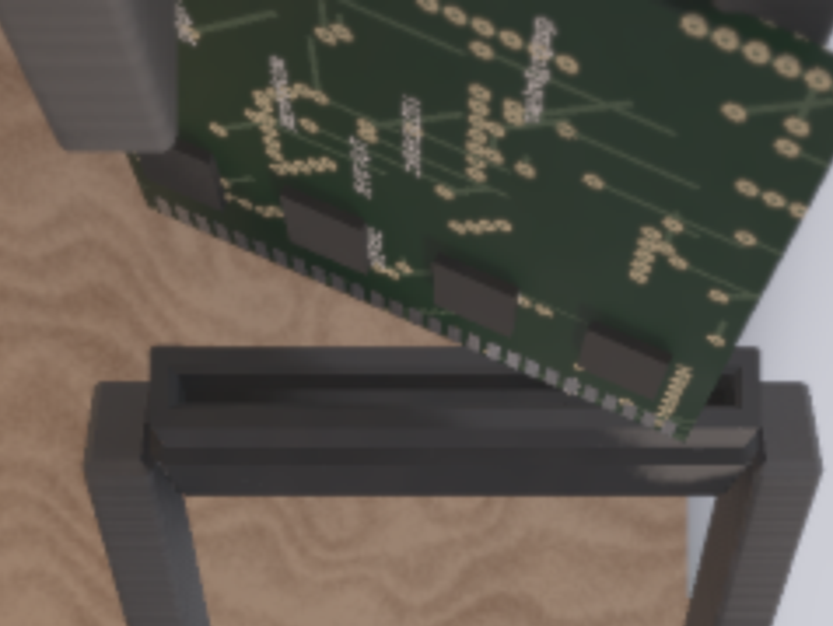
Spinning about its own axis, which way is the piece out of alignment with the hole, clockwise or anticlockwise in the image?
It's out clockwise.
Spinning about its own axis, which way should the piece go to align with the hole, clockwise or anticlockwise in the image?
It should go anticlockwise.
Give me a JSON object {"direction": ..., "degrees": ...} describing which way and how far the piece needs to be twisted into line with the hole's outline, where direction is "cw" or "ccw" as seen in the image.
{"direction": "ccw", "degrees": 24.1}
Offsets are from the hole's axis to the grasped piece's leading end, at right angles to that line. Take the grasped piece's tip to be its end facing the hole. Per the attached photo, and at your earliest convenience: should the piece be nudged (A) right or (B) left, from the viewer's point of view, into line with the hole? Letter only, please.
A
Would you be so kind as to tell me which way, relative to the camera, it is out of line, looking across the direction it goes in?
Away from the camera
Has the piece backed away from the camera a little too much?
Yes
